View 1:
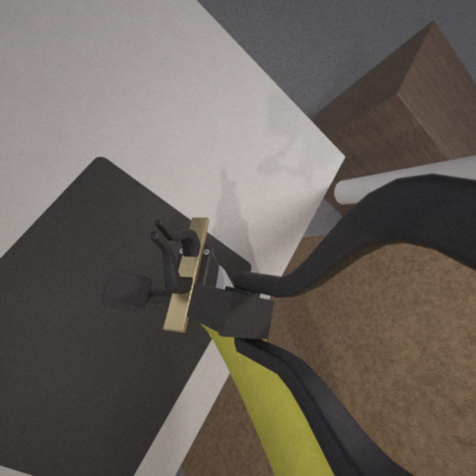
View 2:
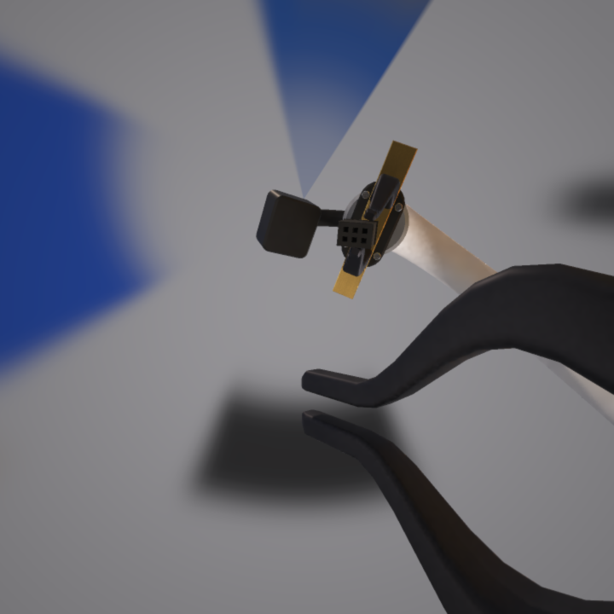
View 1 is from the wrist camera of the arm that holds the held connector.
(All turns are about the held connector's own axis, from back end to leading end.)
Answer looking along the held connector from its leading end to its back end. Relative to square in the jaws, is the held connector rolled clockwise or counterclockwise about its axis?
counterclockwise

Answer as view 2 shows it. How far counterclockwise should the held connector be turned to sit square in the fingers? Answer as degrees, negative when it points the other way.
-16.3

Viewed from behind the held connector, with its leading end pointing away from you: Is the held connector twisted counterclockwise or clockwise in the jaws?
clockwise

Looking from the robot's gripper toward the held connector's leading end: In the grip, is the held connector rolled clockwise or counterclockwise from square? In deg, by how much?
clockwise, 16.3°
